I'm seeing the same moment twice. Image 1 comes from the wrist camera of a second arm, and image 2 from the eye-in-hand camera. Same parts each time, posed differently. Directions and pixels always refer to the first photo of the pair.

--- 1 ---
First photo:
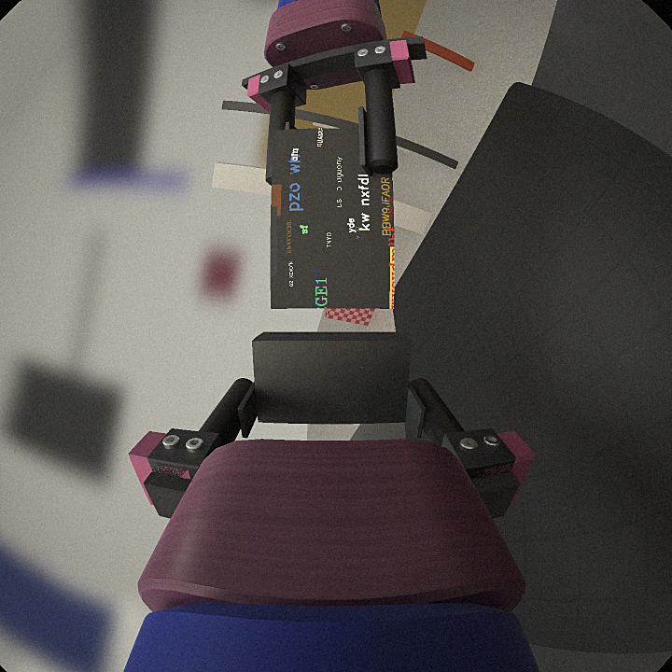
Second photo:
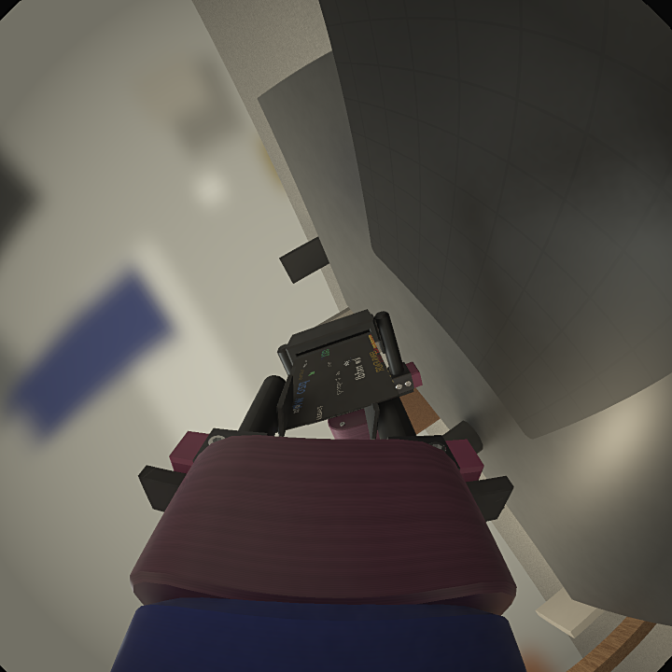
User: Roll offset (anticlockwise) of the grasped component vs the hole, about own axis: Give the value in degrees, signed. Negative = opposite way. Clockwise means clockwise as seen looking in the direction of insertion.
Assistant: 0
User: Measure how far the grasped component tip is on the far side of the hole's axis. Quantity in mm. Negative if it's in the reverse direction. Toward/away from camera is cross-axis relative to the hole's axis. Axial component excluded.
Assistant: 0.1
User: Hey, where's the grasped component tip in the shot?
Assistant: (332, 308)
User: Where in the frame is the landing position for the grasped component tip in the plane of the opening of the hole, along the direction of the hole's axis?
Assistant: (332, 333)
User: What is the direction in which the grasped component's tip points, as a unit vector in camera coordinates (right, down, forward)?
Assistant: [0.00, 0.98, 0.19]

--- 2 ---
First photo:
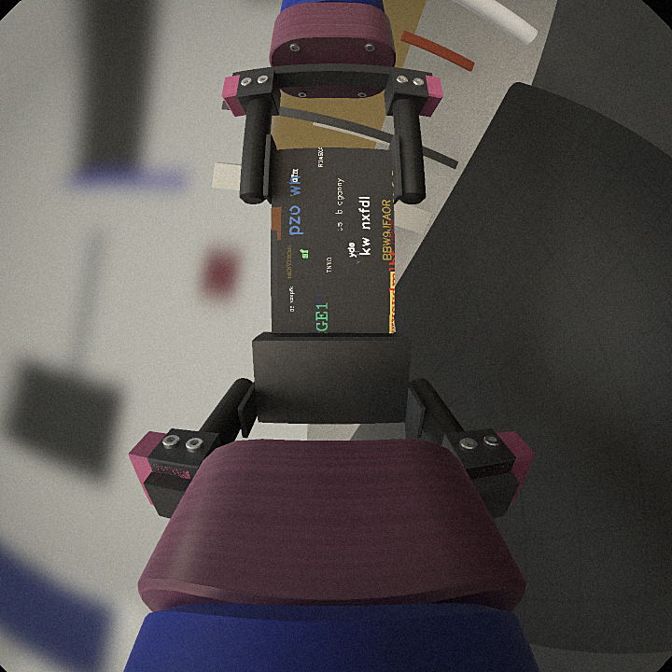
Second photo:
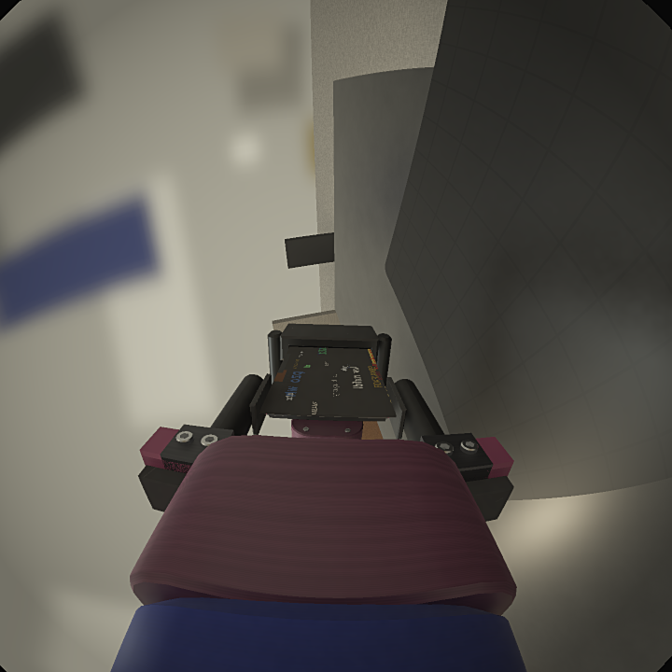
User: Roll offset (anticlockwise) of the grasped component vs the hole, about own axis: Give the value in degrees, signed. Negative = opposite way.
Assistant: 0
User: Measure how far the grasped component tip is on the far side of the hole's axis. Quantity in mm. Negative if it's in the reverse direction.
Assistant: 0.0
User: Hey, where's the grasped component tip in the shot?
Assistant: (332, 333)
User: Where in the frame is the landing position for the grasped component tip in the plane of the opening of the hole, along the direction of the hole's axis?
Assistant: (332, 333)
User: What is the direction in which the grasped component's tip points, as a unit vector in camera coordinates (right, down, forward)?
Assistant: [0.00, 0.98, 0.19]

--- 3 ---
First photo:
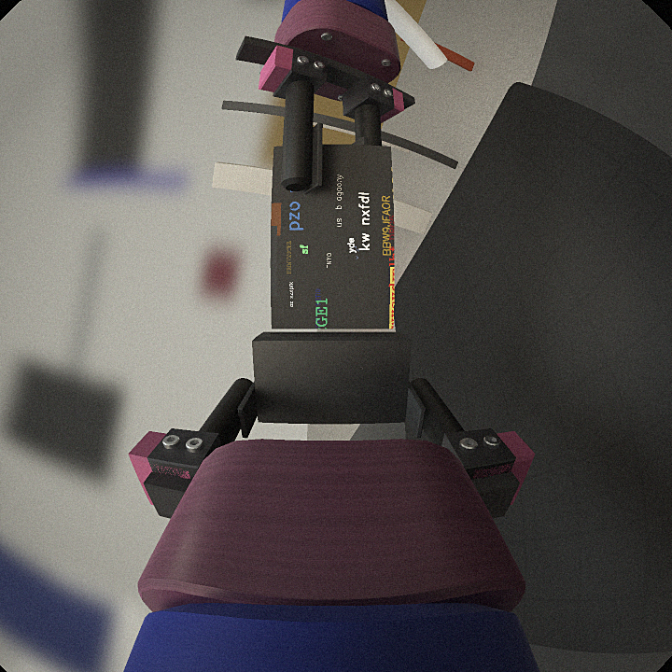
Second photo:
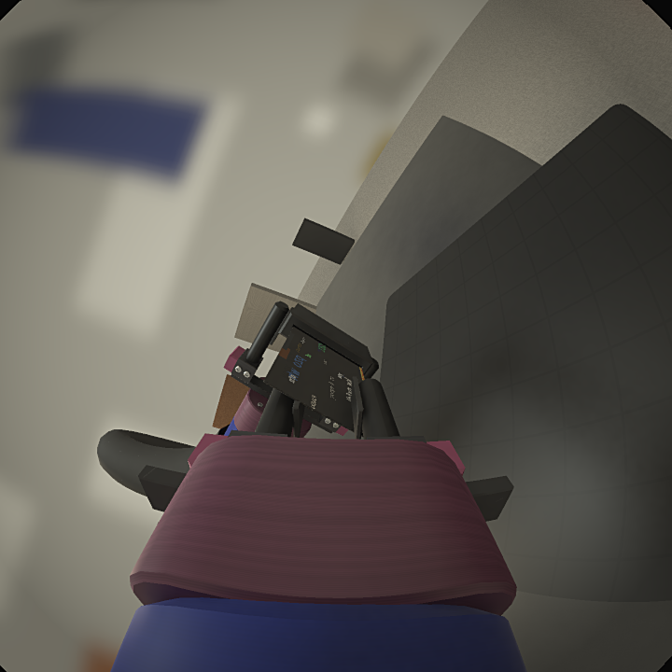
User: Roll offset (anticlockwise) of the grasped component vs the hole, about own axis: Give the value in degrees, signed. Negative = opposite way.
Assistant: 0
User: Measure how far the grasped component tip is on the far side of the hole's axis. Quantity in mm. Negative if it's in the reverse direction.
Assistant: 0.0
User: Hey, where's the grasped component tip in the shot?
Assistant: (332, 328)
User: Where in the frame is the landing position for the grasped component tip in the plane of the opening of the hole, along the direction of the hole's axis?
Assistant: (332, 333)
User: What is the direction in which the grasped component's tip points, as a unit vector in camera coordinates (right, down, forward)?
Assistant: [0.00, 0.98, 0.18]

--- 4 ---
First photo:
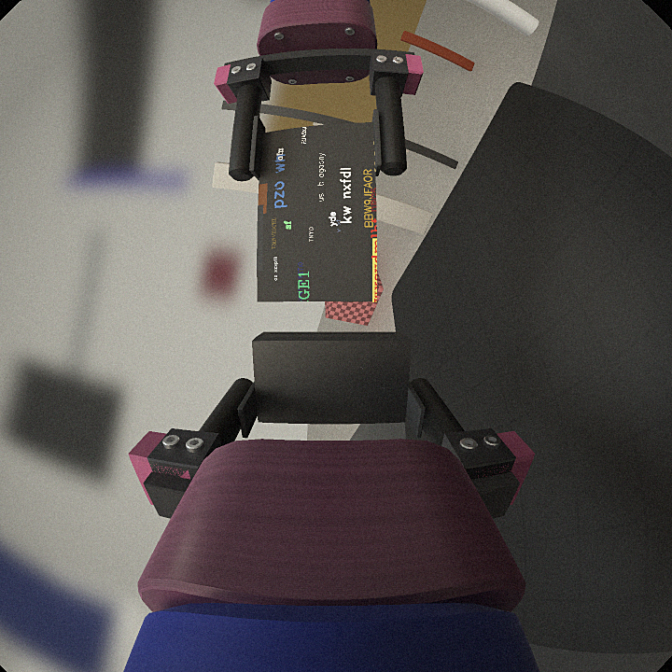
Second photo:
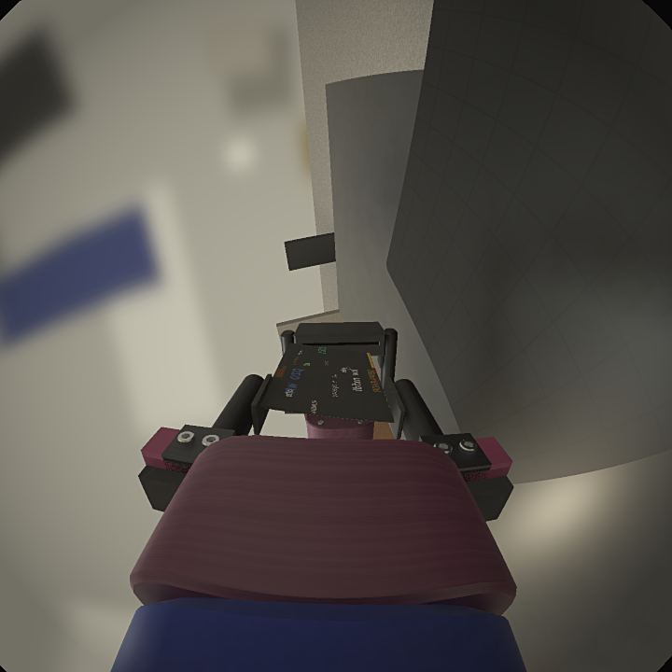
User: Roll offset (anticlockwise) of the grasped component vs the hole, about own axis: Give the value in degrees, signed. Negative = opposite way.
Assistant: -9
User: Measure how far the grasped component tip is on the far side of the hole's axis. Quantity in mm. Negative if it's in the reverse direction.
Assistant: 1.6
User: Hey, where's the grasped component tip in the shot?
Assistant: (314, 301)
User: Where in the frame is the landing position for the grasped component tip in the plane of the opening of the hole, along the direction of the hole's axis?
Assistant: (314, 333)
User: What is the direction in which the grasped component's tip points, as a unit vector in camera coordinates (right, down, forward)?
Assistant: [0.00, 0.98, 0.19]

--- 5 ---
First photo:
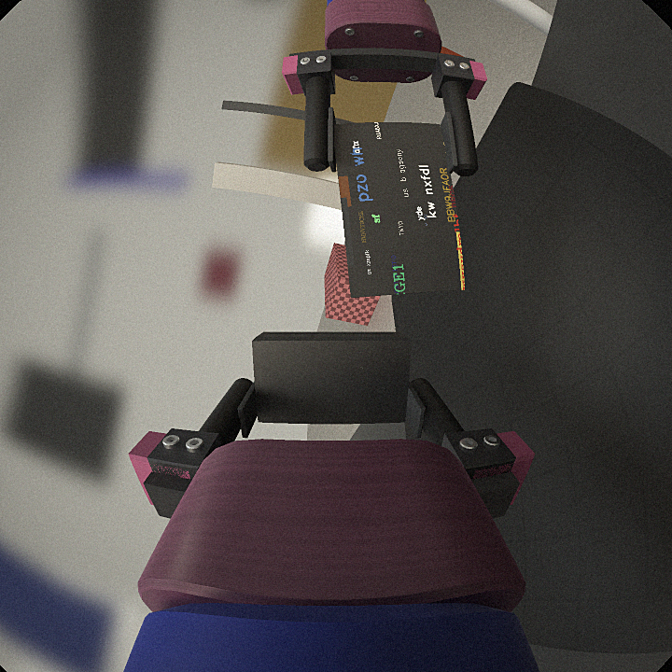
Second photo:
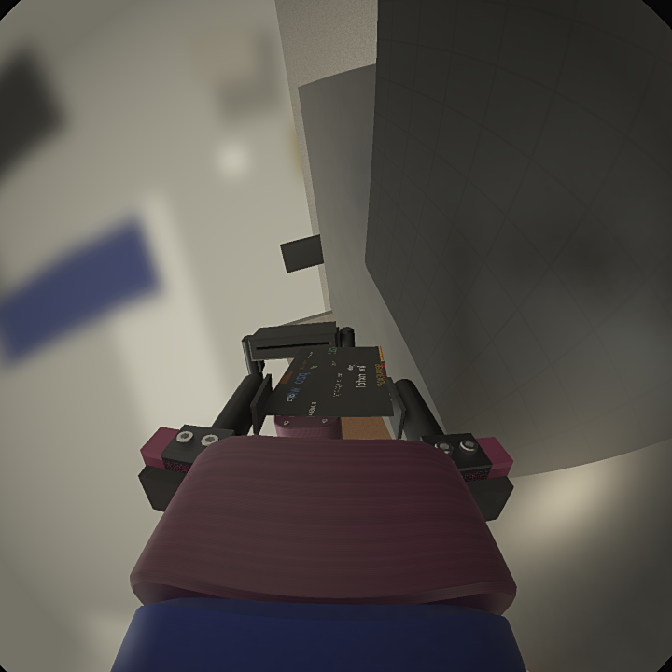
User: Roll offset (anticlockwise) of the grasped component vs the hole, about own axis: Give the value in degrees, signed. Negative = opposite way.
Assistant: -2
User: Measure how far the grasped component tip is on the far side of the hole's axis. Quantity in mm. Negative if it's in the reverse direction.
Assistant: 6.5
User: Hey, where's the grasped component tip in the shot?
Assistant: (410, 293)
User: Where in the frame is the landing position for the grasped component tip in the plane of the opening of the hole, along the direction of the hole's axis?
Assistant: (409, 333)
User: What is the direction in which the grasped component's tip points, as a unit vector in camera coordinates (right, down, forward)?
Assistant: [0.10, 0.98, 0.18]
